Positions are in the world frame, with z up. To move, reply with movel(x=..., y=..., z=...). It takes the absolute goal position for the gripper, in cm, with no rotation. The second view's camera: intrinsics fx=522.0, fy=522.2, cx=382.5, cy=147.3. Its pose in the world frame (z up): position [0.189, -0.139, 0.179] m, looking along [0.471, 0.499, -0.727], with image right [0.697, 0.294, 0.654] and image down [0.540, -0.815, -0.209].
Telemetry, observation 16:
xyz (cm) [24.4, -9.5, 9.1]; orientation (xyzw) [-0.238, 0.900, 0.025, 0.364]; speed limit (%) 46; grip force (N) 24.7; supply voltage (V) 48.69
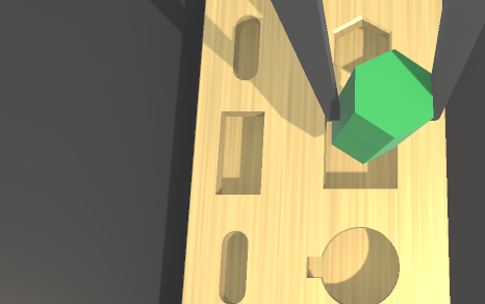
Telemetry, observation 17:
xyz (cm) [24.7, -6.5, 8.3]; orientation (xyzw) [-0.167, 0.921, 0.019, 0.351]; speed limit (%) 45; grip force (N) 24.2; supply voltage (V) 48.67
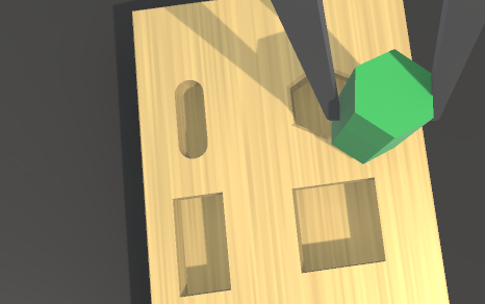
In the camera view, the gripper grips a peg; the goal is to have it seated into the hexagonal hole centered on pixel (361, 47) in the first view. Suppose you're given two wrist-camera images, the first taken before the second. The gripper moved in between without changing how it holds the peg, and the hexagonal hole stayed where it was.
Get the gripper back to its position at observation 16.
movel(x=24.4, y=-9.5, z=9.1)

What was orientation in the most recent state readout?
[-0.167, 0.921, 0.019, 0.351]
